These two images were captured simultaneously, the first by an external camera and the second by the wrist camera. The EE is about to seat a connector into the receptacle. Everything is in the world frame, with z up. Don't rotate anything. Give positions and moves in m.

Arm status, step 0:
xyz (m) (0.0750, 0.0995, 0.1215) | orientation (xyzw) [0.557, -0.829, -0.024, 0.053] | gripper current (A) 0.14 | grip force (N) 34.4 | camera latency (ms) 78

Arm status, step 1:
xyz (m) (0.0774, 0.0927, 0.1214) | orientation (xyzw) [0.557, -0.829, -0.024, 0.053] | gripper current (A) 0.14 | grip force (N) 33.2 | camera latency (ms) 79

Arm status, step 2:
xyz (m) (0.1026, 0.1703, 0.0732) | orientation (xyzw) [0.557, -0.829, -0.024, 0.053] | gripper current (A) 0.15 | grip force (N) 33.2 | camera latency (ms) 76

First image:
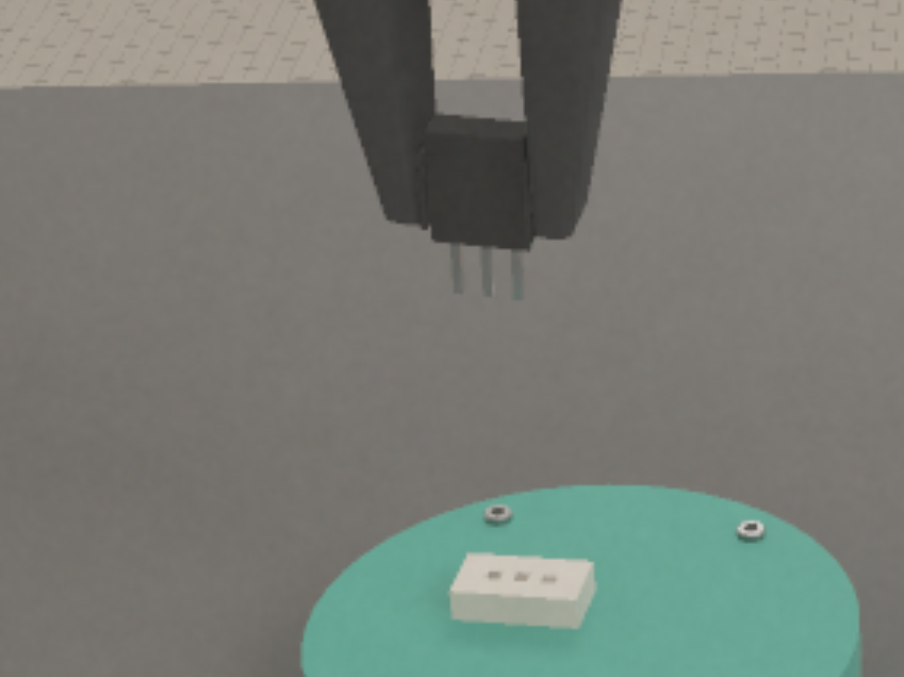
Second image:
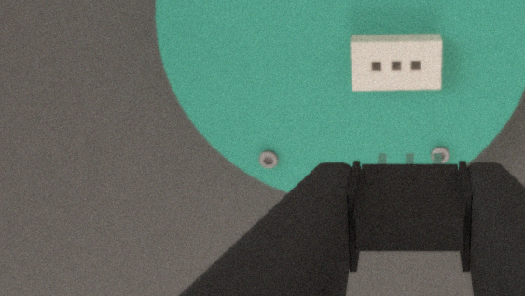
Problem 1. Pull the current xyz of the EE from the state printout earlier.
(0.1026, 0.1703, 0.0732)

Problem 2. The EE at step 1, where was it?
(0.0774, 0.0927, 0.1214)

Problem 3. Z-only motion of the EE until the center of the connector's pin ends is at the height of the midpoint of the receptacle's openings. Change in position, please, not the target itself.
(0.0000, 0.0000, -0.0562)
